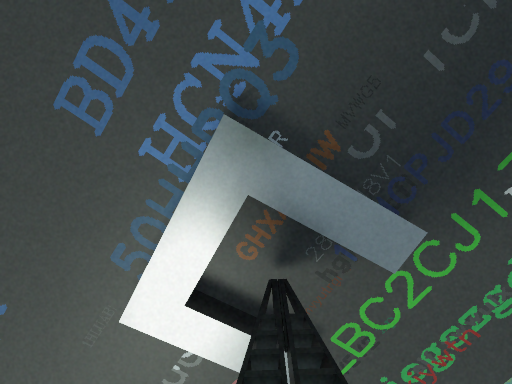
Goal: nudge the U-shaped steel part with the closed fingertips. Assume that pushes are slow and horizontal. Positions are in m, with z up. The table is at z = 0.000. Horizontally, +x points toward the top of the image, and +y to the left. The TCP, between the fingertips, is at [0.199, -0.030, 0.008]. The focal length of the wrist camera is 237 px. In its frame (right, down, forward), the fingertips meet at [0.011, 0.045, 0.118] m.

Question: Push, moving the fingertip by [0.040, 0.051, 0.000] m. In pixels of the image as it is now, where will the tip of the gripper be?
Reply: [166, 206]

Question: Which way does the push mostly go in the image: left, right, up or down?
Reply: left

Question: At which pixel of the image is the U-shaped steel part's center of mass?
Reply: [249, 262]

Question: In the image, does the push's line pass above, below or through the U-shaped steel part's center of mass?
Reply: Through it

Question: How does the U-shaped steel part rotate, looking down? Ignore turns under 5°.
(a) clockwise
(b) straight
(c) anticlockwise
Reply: b

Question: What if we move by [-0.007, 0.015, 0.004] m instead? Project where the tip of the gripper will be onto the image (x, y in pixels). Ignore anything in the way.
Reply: [247, 301]
